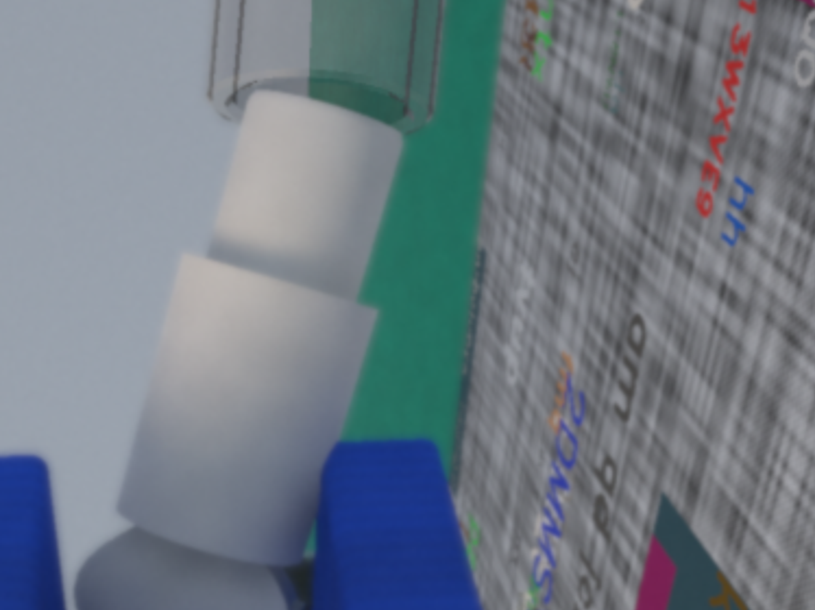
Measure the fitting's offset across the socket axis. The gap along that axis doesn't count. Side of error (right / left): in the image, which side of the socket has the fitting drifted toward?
Right
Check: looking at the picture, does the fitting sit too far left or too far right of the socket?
Too far right
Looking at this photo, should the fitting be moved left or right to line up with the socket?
It should be moved left.
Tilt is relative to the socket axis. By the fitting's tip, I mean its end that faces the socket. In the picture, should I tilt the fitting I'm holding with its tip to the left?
Yes
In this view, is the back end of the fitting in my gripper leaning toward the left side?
Yes
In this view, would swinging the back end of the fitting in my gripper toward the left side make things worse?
Yes
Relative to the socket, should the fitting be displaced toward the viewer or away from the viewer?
Away from the viewer
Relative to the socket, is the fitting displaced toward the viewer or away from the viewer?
Toward the viewer
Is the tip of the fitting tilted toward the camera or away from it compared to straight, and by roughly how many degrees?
Toward the camera, 9°
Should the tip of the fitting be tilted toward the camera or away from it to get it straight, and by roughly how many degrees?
Away from the camera, 9°
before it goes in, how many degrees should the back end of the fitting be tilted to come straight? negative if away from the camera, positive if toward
+9°
